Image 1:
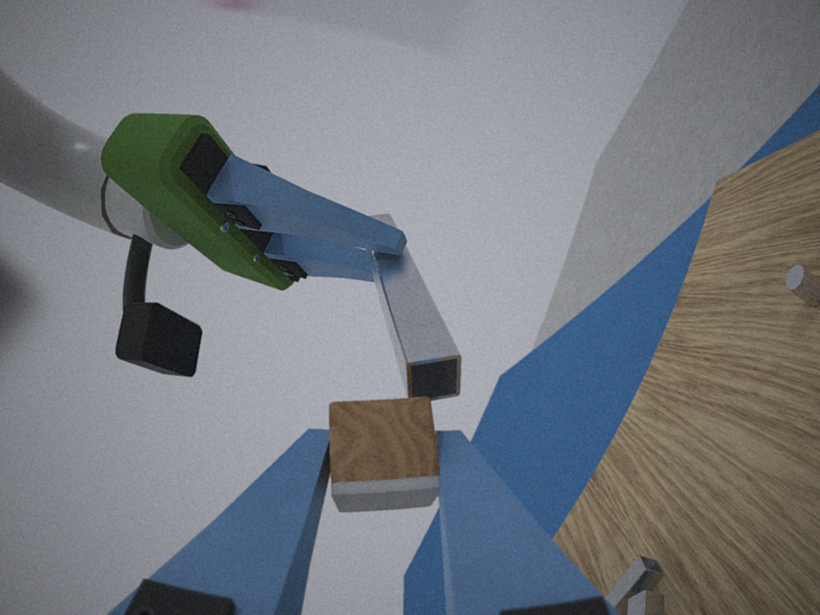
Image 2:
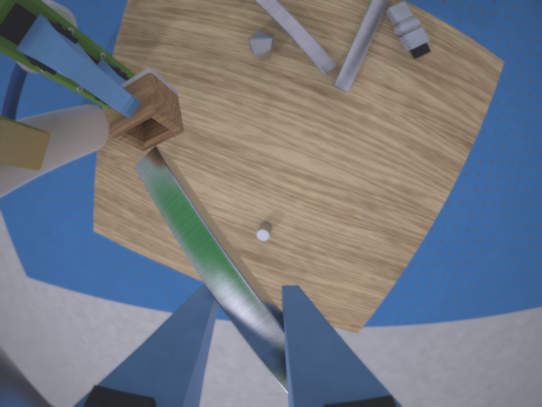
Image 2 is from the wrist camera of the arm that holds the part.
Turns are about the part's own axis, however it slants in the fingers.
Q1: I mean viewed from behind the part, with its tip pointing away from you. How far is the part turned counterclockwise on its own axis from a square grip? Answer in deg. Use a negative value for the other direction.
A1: +18
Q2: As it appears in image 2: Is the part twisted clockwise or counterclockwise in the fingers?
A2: counterclockwise
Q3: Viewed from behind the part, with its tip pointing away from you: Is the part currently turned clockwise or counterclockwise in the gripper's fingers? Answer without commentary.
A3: counterclockwise
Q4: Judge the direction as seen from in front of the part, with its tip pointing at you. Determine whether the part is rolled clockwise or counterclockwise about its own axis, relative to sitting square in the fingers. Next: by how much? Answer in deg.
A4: 18 degrees clockwise
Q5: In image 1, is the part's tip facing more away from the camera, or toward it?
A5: toward
